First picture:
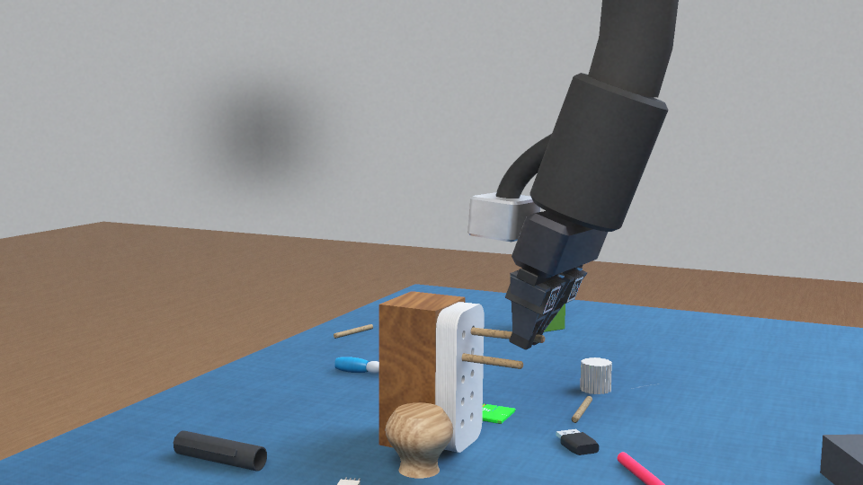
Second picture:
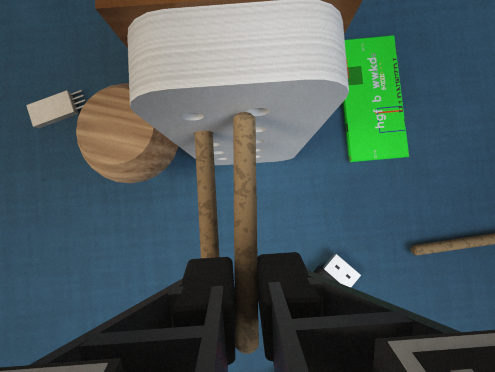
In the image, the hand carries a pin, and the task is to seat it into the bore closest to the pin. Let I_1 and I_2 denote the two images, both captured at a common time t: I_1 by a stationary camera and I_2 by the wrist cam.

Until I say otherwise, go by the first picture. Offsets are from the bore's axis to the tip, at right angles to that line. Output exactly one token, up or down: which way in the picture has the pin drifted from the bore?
down
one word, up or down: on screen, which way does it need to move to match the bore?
up
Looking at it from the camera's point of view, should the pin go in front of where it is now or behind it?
behind
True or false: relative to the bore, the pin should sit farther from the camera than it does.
True
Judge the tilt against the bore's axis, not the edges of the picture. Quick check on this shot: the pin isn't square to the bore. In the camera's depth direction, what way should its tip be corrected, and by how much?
Toward the camera, 3°
